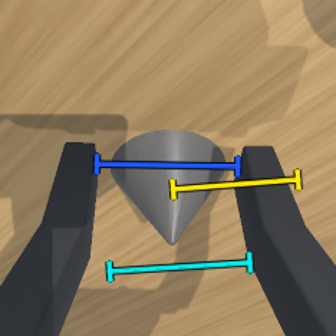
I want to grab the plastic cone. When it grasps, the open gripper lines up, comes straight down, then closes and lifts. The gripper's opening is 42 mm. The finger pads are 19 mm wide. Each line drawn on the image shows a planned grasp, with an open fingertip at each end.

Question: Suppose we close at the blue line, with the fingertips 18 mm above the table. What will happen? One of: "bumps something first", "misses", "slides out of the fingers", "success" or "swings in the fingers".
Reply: misses
